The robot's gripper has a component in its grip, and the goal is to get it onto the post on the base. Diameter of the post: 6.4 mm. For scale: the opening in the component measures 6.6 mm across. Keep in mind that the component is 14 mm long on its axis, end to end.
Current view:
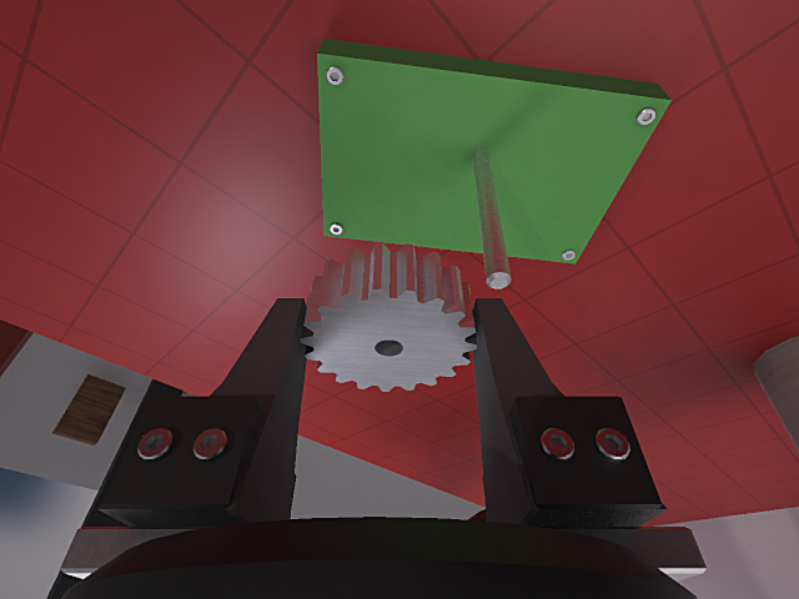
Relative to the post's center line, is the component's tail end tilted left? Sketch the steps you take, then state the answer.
Leading end at (389, 303)
10 mm back along its center line: (389, 335)
If it were straight, that would be at (387, 335)
The difference has a component of 2.0 px right
At about 4.2 px/mm, that's 2.0 / 4.2 = 0.5 mm
Its tail end leans asin(0.5 / 10) = 3° that way, so its leading end points left
Answer: no
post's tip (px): (499, 283)
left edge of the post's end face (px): (490, 283)
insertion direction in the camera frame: [0.05, -0.76, 0.65]
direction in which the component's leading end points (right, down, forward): [0.00, -0.75, 0.66]
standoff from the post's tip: 7.7 mm
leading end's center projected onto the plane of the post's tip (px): (391, 281)
